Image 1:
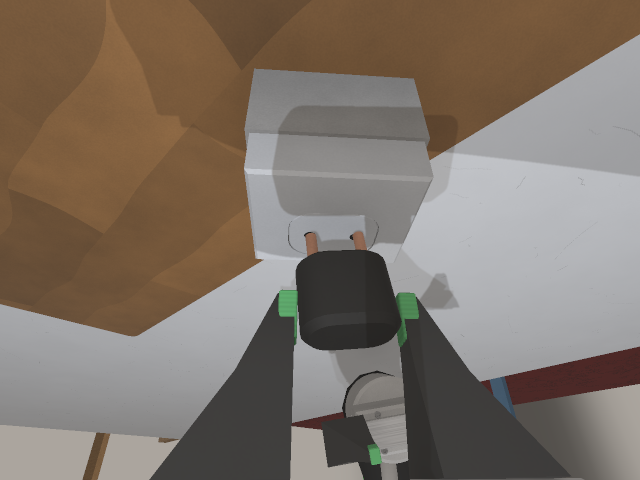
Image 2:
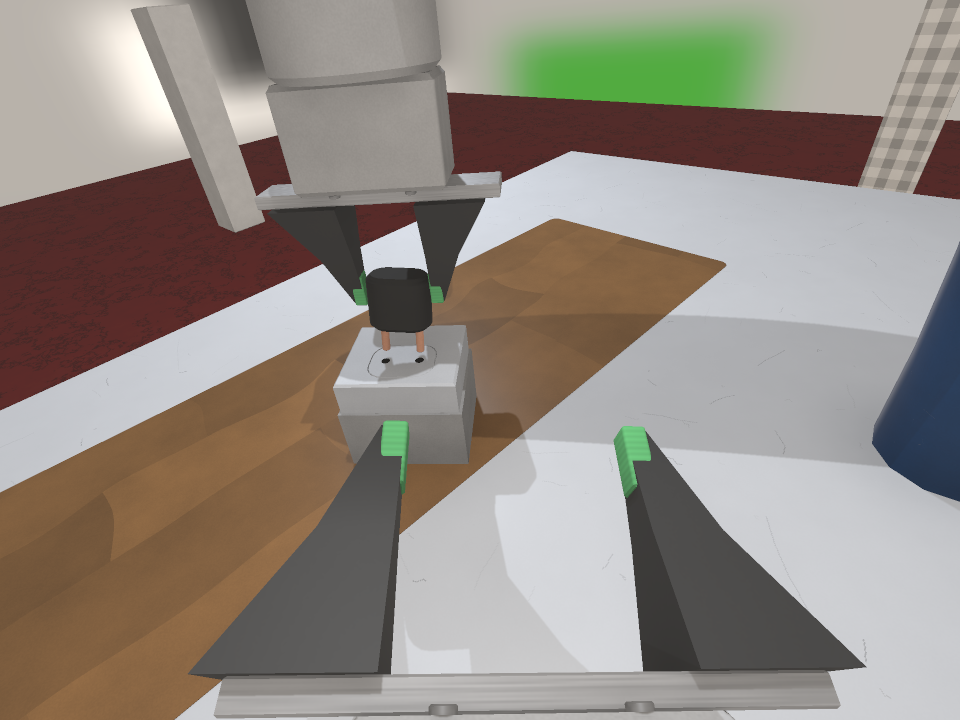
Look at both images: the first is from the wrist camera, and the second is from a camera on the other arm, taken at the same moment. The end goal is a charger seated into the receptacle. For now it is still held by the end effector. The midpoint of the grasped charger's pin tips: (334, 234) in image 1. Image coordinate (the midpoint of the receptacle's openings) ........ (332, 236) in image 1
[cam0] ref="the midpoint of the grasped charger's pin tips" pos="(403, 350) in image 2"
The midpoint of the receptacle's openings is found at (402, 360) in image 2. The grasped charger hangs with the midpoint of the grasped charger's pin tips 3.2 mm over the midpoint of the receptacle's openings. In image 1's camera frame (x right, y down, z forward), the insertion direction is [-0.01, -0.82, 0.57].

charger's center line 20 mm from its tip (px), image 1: (341, 275)

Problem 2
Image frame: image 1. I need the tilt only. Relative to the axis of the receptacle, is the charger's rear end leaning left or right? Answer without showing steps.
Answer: right
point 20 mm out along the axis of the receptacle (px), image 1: (334, 278)
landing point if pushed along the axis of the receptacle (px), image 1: (334, 228)
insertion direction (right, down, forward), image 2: [0.08, 0.80, 0.59]

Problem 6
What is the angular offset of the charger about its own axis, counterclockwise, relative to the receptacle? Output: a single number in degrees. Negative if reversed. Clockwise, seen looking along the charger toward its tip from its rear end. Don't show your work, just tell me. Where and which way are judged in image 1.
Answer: 0

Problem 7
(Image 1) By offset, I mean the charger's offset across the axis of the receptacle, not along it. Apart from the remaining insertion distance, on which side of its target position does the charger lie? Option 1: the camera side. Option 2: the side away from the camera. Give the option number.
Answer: 1

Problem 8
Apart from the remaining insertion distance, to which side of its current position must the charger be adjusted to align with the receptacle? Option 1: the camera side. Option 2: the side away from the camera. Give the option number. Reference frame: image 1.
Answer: 2
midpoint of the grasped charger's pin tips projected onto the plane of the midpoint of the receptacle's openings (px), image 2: (404, 354)

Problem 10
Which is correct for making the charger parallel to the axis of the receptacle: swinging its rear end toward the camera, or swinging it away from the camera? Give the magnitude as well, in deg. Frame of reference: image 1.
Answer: 7 degrees away
